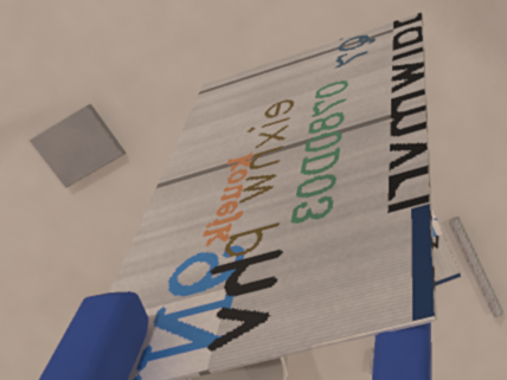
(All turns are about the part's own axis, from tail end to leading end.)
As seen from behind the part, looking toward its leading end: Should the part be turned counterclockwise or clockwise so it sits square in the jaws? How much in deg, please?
Clockwise, 15°

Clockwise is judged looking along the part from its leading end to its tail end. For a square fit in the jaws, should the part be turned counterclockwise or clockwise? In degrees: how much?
Counterclockwise, 15°

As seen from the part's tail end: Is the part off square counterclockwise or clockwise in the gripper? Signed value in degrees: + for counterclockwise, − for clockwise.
15
